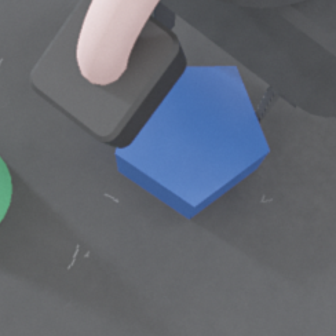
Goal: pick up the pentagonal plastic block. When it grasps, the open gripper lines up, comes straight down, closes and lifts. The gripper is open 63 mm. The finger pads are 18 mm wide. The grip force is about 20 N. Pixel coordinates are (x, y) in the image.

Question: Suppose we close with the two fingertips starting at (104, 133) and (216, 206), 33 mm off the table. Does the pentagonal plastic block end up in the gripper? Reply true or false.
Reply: false
